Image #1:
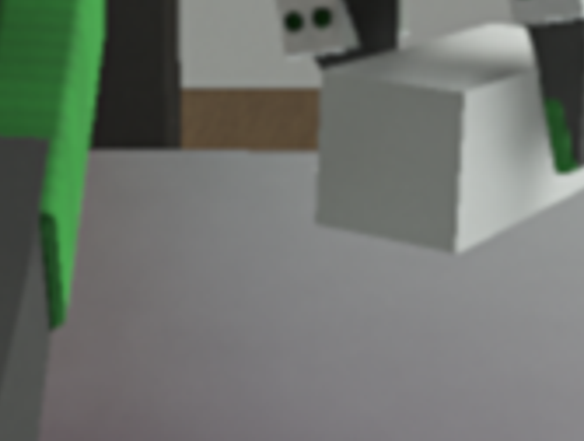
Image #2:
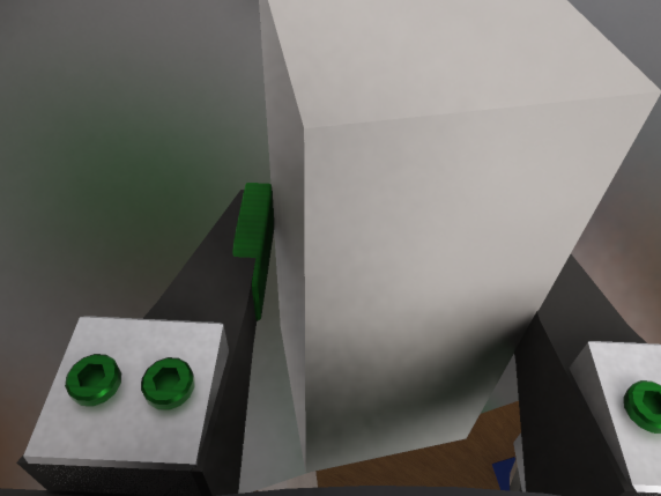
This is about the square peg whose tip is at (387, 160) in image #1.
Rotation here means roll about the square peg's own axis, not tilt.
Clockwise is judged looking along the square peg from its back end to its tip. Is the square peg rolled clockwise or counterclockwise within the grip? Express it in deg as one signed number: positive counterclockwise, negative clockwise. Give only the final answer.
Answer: 14
